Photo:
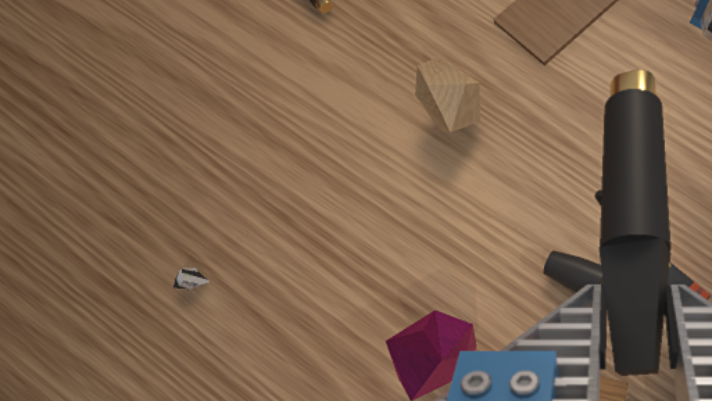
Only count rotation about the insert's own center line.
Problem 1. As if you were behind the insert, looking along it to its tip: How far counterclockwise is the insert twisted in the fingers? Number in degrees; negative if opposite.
18

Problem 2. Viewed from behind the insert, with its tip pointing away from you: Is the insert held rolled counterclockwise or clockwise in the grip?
Counterclockwise

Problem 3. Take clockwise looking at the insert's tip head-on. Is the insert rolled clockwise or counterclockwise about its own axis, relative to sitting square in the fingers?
Clockwise
